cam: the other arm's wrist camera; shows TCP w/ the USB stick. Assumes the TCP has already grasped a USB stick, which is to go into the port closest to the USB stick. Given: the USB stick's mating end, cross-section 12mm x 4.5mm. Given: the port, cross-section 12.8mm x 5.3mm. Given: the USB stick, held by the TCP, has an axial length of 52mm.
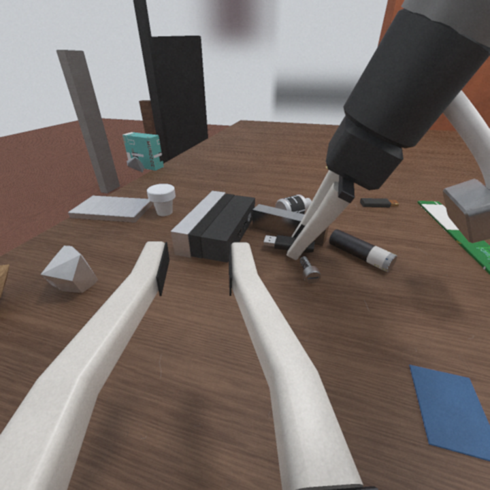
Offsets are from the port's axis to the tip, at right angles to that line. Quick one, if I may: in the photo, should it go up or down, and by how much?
Up, 3.7 mm

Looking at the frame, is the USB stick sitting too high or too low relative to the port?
Too low
